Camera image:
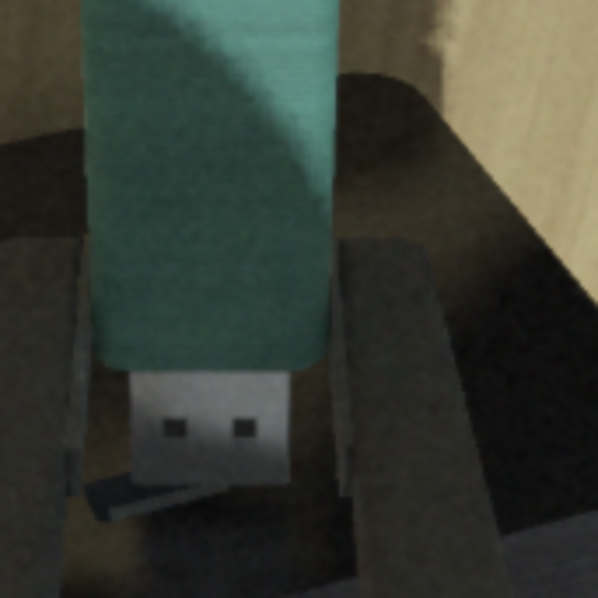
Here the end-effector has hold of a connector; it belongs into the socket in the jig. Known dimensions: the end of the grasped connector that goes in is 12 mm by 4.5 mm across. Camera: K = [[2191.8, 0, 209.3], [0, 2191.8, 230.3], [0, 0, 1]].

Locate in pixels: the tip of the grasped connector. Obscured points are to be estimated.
[209, 468]

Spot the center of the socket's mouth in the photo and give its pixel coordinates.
[164, 485]

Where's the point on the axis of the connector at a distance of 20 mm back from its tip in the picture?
[209, 251]

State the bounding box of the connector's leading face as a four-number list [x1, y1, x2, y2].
[131, 450, 288, 486]

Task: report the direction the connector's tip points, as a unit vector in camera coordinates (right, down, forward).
[0.00, 0.84, 0.54]

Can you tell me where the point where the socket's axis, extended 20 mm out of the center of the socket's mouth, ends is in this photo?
[155, 281]

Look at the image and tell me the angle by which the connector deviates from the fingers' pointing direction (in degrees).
90

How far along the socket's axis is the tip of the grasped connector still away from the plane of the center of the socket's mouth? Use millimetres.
2 mm

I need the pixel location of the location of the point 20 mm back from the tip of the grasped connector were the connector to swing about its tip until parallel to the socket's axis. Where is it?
[203, 260]

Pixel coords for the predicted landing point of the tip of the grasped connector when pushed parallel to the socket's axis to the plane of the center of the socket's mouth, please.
[210, 489]

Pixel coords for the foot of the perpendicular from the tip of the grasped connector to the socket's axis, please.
[163, 463]

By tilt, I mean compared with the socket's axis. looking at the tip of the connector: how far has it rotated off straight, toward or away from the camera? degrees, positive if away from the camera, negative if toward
-3°

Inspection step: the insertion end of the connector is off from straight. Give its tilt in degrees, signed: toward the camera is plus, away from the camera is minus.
3°

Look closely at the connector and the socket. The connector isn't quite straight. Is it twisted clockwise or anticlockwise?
clockwise

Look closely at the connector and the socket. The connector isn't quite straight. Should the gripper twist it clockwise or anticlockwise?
anticlockwise

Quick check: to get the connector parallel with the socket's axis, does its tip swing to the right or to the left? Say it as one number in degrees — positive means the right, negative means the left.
+1

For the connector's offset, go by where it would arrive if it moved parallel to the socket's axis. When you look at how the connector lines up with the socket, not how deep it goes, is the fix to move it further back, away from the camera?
Yes

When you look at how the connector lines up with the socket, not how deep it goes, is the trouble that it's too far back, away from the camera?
No

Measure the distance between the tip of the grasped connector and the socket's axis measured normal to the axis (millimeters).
4
